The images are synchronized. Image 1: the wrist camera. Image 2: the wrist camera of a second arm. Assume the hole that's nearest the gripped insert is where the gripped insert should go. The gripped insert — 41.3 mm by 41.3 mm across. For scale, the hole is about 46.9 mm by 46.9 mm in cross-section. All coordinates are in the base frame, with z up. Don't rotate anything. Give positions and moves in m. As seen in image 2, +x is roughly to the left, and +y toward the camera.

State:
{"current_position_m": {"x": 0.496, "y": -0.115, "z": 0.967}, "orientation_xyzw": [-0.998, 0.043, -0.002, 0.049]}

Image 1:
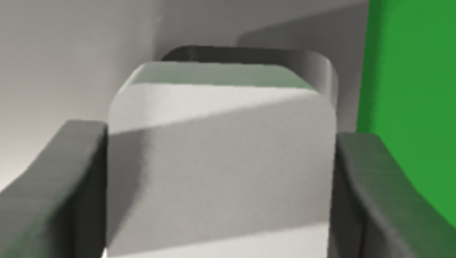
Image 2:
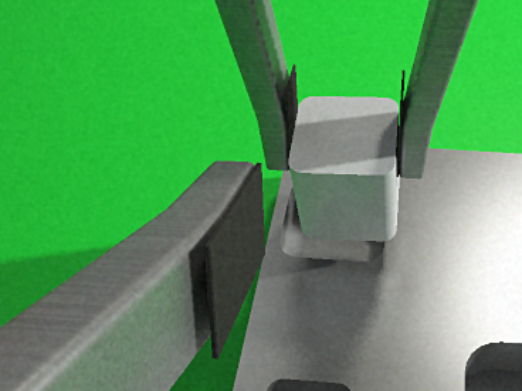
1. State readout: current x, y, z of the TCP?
{"x": 0.496, "y": -0.115, "z": 0.967}
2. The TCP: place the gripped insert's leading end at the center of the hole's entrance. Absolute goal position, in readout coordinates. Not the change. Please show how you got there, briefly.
Now at {"x": 0.496, "y": -0.115, "z": 0.967}
Move by {"x": 0.008, "y": -0.001, "z": -0.014}
x: 0.496 + 0.008 = 0.504
y: -0.115 - 0.001 = -0.116
z: 0.967 - 0.014 = 0.953
So: {"x": 0.504, "y": -0.116, "z": 0.953}
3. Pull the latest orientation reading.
[-0.998, 0.043, -0.002, 0.049]
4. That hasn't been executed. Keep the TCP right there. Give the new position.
{"x": 0.496, "y": -0.115, "z": 0.967}
